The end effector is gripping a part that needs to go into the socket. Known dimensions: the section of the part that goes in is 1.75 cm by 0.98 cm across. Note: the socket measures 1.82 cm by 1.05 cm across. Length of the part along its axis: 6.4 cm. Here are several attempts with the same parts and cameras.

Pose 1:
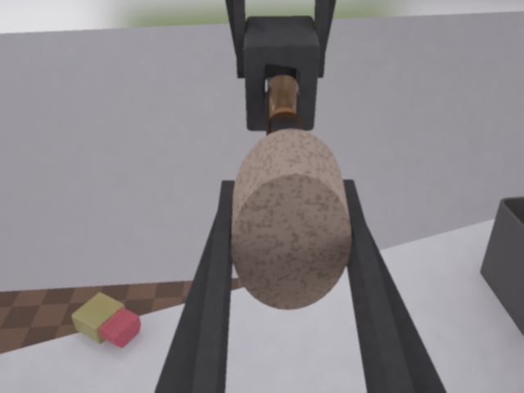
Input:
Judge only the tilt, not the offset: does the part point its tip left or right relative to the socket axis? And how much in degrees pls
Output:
0.0 degrees
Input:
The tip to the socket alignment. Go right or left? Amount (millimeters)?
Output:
0.0 mm
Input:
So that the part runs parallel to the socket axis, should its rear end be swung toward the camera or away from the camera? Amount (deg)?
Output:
0.0 degrees
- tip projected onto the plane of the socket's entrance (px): (281, 91)

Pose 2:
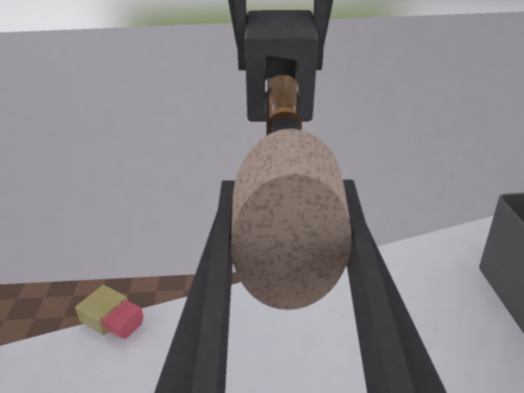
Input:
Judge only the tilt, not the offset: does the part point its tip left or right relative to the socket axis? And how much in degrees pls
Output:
left, 0.4 degrees
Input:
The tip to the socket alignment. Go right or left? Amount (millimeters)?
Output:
0.0 mm
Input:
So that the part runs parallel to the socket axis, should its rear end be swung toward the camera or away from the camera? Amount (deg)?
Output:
0.0 degrees
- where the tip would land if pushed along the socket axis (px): (280, 82)

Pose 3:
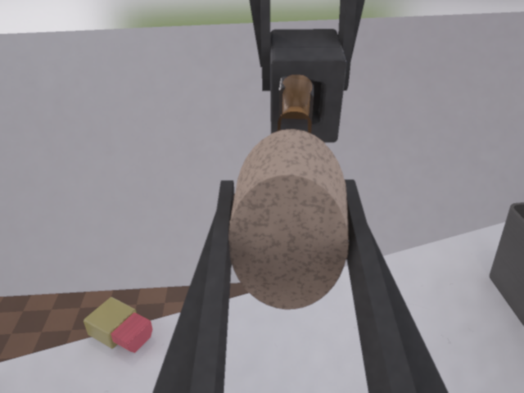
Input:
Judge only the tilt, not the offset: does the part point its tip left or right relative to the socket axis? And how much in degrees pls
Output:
right, 4.9 degrees
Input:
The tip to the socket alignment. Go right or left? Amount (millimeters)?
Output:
right, 2.8 mm
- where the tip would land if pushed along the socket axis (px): (296, 92)

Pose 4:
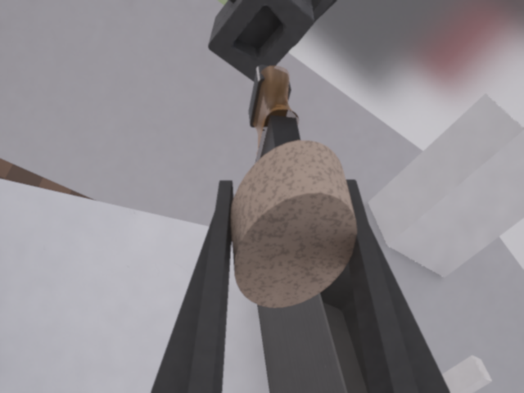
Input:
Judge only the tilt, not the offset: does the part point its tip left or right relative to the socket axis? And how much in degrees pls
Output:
left, 6.4 degrees
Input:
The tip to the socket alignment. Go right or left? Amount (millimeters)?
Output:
left, 3.2 mm
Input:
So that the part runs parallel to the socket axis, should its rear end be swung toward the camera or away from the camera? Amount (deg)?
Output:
toward, 4.1 degrees
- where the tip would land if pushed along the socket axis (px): (268, 49)

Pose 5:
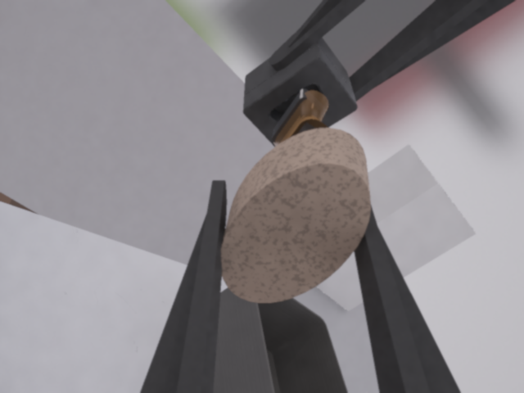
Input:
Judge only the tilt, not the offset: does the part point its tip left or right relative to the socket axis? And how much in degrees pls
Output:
right, 4.6 degrees
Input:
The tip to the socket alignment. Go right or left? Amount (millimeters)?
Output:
left, 0.1 mm
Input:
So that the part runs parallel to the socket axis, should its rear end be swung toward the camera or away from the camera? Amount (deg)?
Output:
away, 8.0 degrees
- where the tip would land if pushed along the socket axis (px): (300, 110)

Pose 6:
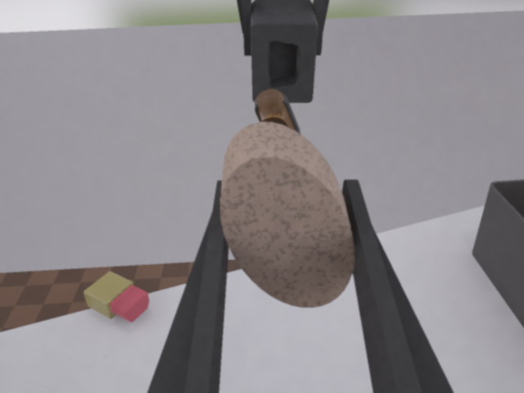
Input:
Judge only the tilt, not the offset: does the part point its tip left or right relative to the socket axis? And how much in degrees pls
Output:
left, 1.2 degrees
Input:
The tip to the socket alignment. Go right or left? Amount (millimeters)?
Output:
right, 2.7 mm
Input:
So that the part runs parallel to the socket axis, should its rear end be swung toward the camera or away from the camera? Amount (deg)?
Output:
away, 7.5 degrees
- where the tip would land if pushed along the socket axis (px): (276, 74)

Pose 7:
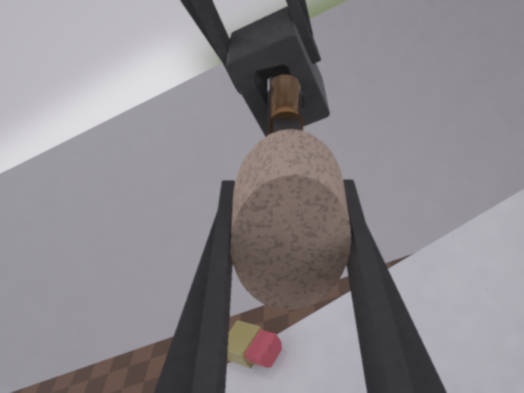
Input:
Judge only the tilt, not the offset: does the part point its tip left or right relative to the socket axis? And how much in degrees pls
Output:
right, 0.7 degrees
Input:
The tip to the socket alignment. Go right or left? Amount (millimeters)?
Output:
left, 1.0 mm
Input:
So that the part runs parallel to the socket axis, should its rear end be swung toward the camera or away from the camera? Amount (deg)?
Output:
toward, 0.2 degrees
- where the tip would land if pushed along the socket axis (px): (283, 95)

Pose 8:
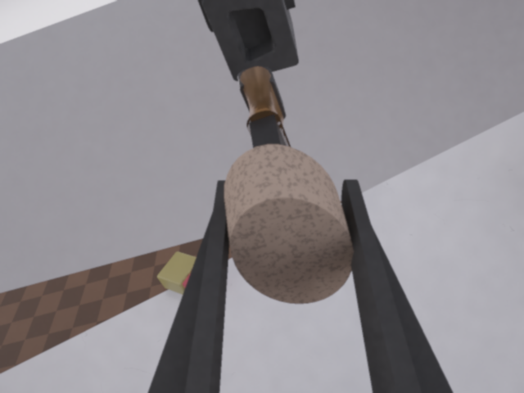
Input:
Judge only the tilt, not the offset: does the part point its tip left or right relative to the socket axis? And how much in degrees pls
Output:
left, 4.4 degrees
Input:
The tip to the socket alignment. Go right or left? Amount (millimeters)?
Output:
left, 1.2 mm
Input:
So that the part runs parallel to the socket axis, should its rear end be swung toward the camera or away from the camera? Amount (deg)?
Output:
away, 1.2 degrees
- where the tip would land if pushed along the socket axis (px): (258, 57)
